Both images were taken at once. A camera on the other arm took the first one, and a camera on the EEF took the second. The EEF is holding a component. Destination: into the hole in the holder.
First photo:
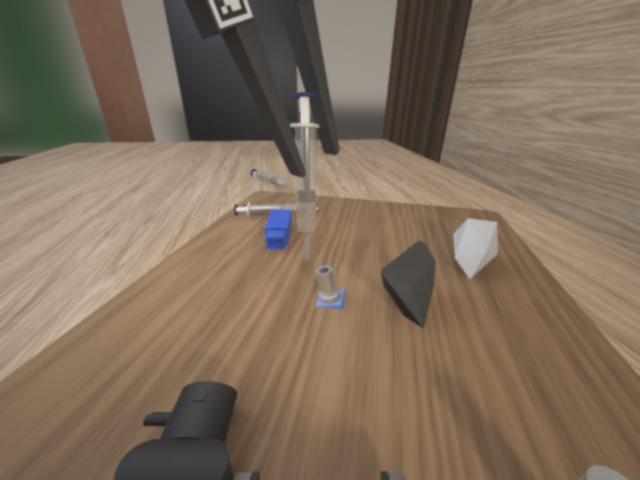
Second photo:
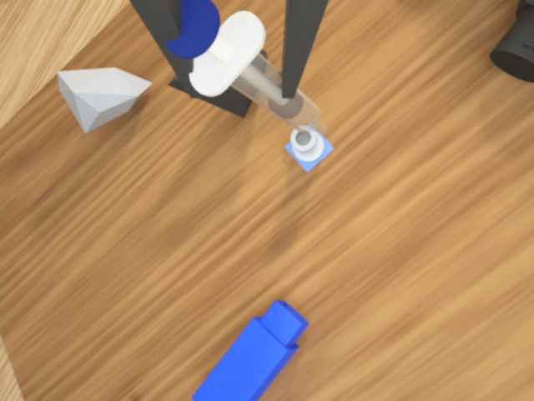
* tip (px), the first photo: (307, 259)
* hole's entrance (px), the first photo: (323, 270)
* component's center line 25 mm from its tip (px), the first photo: (306, 222)
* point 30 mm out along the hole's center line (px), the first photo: (314, 230)
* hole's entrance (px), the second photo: (303, 138)
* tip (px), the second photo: (323, 131)
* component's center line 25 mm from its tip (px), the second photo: (302, 114)
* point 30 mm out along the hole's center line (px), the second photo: (293, 122)
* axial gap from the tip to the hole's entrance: 13.3 mm
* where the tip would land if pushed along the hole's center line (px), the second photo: (325, 137)
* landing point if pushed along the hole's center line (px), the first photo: (311, 277)
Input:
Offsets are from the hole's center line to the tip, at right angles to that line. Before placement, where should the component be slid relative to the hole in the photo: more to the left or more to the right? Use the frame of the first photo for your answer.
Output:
It should be slid more to the right.
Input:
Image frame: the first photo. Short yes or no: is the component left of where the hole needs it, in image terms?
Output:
Yes
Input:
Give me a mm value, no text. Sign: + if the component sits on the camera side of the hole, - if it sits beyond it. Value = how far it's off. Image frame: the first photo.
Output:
4.9
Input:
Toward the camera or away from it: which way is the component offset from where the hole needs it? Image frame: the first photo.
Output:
Toward
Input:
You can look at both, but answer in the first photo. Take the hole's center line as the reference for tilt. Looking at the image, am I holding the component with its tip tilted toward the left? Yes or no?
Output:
Yes
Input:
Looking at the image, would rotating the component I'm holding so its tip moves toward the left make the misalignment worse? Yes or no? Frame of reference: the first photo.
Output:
Yes
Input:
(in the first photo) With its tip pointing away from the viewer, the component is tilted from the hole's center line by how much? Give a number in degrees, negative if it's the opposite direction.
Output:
-5
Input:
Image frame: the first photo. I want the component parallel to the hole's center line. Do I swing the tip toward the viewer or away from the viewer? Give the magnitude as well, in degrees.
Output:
5 degrees away
